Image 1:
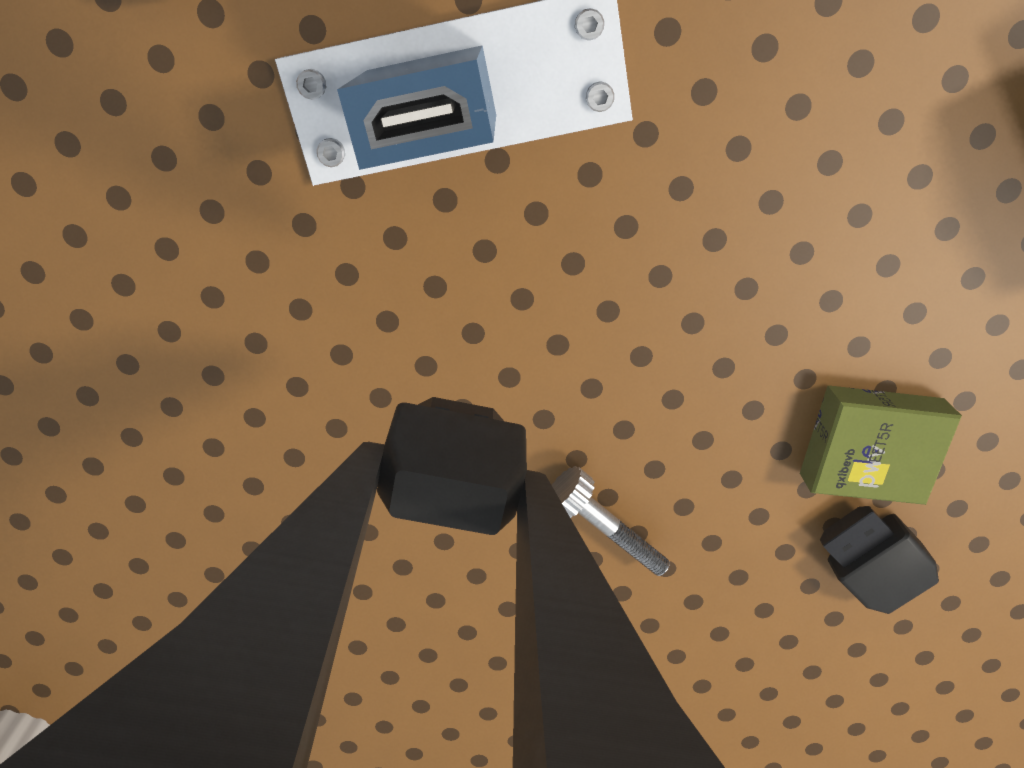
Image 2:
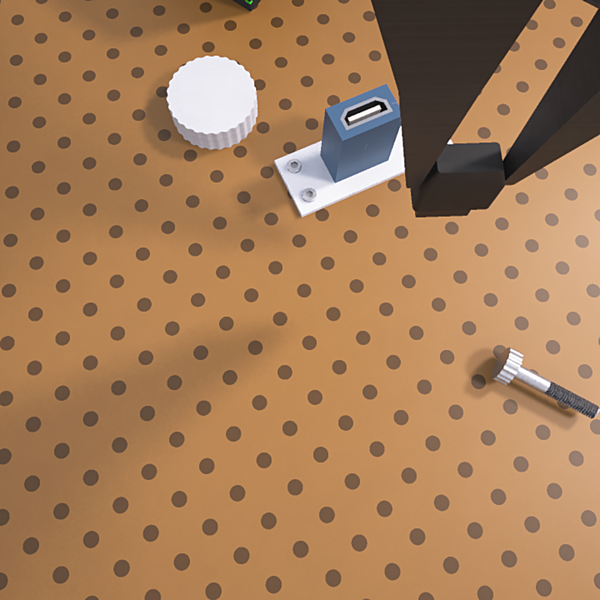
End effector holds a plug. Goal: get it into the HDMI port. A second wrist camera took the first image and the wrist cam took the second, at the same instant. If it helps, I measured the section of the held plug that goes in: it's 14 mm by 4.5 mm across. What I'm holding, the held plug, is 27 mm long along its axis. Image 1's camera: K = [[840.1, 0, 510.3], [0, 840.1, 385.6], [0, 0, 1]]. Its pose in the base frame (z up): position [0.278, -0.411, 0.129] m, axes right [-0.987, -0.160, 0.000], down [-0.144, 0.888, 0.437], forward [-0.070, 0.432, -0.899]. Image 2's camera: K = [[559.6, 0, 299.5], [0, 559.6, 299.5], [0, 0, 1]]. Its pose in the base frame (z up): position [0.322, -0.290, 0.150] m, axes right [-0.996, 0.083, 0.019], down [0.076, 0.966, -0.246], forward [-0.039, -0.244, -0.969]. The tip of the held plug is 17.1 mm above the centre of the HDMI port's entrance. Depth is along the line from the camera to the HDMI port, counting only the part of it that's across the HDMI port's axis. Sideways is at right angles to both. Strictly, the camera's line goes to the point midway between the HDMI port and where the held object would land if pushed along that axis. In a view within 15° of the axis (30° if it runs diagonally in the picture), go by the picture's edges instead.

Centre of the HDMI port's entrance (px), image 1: (416, 116)
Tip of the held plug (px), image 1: (460, 414)
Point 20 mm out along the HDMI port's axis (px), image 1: (401, 138)
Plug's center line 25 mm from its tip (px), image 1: (449, 495)
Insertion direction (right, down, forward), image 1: [0.00, -0.44, 0.90]
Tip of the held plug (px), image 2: (440, 209)
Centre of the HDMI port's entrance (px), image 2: (364, 111)
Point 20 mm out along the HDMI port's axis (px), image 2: (374, 71)
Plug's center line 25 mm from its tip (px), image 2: (466, 161)
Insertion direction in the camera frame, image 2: [-0.02, 0.25, 0.97]
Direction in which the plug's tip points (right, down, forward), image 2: [0.00, 0.28, 0.96]
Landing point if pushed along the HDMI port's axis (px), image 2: (425, 232)
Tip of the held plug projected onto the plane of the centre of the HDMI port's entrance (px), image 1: (465, 369)
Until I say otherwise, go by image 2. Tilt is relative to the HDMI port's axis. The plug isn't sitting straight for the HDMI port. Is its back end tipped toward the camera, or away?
Away
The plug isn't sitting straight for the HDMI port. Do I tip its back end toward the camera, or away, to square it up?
Toward
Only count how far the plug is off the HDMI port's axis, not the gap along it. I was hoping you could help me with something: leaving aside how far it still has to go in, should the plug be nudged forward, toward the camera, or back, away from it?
back
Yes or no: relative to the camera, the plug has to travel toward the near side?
No
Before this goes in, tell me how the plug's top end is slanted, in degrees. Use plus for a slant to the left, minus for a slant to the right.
+2°
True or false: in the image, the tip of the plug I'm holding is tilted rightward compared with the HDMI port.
True
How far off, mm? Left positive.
-31 mm
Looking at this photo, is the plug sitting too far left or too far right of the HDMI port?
It's sitting too far right.
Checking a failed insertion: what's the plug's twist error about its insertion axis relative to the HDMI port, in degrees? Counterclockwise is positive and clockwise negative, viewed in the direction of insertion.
-23°
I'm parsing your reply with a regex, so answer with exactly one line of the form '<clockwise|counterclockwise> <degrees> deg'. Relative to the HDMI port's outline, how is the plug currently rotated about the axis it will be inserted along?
clockwise 23 deg
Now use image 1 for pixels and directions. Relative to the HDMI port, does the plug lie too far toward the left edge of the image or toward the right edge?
It lies too far toward the right edge.
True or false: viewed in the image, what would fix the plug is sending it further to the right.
False
